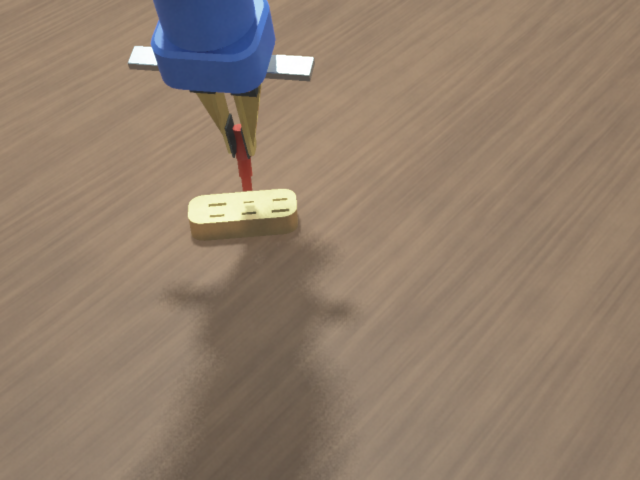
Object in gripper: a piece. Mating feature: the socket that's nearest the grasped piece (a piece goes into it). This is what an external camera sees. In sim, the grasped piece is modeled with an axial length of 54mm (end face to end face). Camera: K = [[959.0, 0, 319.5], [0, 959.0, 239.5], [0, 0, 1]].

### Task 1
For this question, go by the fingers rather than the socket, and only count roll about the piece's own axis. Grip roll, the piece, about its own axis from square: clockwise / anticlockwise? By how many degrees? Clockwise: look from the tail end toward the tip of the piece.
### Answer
Can't tell exactly from this view: somewhere between 2 degrees clockwise and 39 degrees anticlockwise. I'd look again from closer, or from another side.
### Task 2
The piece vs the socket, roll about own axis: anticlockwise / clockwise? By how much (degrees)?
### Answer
Can't tell exactly from this view: somewhere between 10 degrees clockwise and 31 degrees anticlockwise. I'd look again from closer, or from another side.
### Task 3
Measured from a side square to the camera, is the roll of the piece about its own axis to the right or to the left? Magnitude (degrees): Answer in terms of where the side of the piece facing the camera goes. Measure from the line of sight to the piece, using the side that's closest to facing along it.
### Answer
Unclear from this view: somewhere between 38 degrees left and 2 degrees right. A closer look or another angle would help.
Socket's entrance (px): [248, 202]
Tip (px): [247, 190]
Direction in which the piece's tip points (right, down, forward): [0.04, 0.77, 0.64]
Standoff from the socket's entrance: 10.4 mm
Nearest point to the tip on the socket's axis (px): [247, 190]
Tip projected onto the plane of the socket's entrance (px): [249, 202]
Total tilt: 0 degrees
